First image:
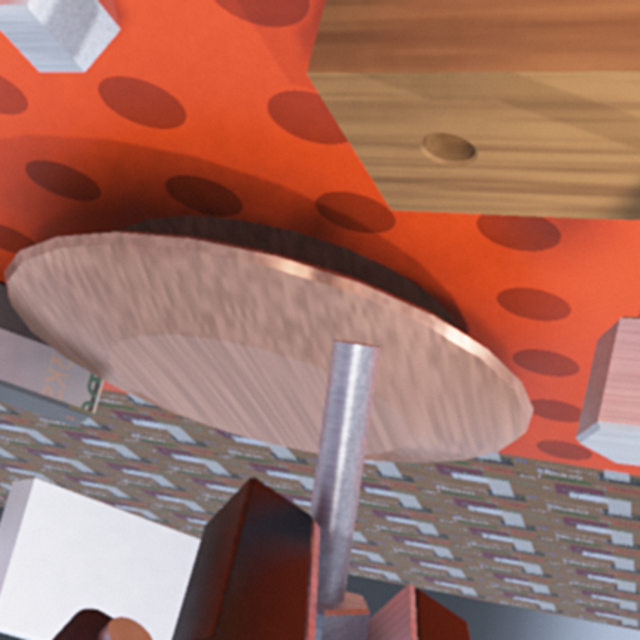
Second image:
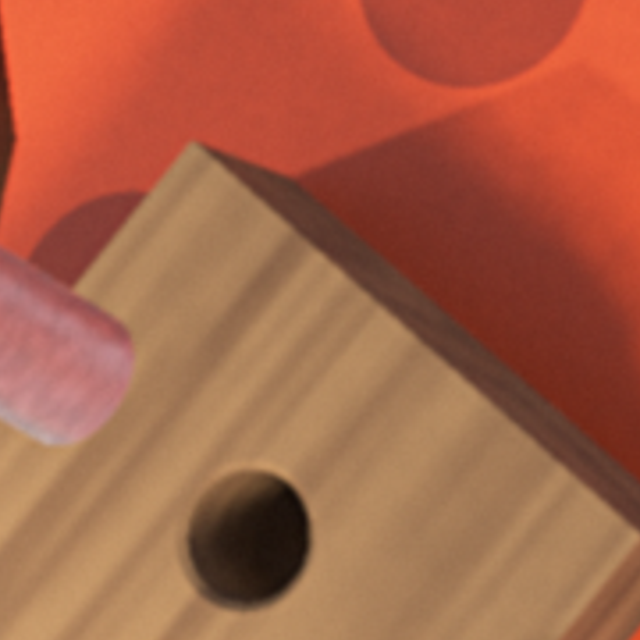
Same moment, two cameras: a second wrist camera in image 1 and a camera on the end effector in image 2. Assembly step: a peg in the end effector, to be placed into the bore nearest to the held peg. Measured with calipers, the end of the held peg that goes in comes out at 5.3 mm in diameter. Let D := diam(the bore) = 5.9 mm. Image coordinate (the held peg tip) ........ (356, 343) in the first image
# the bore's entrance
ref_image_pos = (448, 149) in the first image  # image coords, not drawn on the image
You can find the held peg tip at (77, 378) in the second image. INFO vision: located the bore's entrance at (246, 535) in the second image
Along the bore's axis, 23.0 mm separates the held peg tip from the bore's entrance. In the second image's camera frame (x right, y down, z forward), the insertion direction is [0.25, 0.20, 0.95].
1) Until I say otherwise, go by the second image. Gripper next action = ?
Swing the peg's rear end 16° toward the bottom of the picture and 18° nearer to the camera, pivoting on its tip. Move the peg 5.4 mm toward the bottom of the picture and 2.0 mm further from the camera. Then push it straight in.
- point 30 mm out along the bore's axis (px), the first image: (385, 403)
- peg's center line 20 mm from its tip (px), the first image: (332, 520)
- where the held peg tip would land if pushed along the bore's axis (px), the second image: (304, 417)
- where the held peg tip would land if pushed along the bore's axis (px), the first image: (404, 155)
